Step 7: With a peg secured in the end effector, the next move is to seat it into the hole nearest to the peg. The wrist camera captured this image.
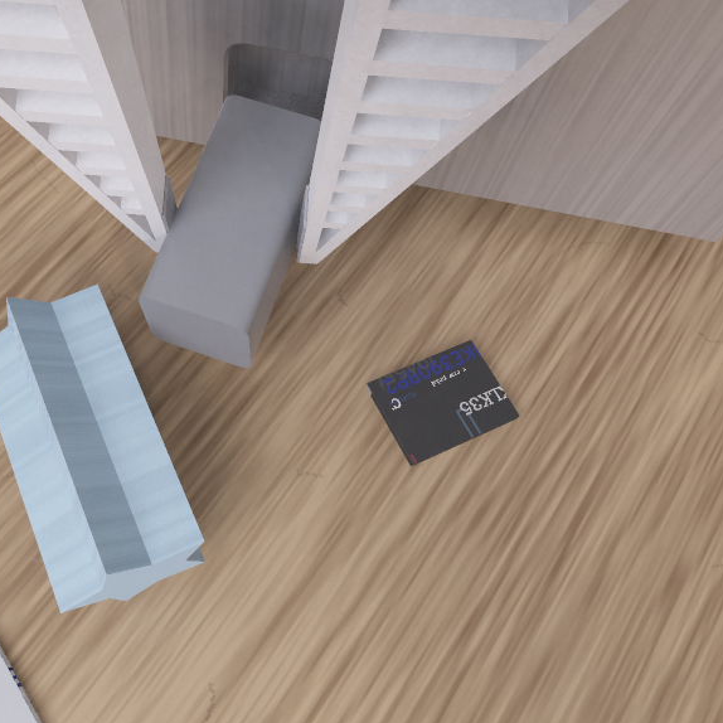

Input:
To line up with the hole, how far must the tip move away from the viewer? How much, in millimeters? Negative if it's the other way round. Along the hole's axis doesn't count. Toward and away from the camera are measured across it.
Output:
1.9

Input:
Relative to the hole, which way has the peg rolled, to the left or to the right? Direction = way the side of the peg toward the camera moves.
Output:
Left

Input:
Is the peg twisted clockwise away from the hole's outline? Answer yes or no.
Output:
No

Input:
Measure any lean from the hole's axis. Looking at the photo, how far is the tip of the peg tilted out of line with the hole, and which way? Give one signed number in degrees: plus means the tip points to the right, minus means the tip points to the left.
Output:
8°

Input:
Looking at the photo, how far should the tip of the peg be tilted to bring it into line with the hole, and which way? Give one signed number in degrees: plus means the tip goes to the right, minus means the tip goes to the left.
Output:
-8°

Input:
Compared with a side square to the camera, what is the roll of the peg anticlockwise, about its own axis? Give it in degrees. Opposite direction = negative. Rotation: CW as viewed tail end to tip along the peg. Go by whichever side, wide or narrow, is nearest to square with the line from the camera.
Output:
13

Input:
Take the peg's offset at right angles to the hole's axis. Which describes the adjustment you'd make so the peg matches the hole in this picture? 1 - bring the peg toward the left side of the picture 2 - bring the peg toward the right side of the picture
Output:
1

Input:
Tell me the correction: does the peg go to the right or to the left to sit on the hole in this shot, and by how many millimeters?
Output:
To the left, 1.9 millimeters

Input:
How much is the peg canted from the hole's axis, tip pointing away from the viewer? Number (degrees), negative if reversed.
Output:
-9

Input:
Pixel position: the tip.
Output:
(275, 141)

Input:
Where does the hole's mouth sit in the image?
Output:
(278, 97)

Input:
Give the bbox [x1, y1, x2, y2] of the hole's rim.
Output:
[226, 43, 338, 145]

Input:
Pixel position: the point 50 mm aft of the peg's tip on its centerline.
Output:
(202, 321)

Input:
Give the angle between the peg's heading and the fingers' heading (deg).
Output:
81°

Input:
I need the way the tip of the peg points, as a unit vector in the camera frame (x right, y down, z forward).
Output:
[0.34, -0.91, 0.25]

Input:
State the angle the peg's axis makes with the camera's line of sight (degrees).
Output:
56°

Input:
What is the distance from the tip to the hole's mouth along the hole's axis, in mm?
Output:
16.0 mm

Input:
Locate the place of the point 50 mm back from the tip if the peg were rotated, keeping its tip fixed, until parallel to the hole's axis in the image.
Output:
(234, 315)

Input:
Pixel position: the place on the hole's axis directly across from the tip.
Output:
(267, 145)

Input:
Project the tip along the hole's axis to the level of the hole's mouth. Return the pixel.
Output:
(286, 93)

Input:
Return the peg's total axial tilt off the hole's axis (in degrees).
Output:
12°
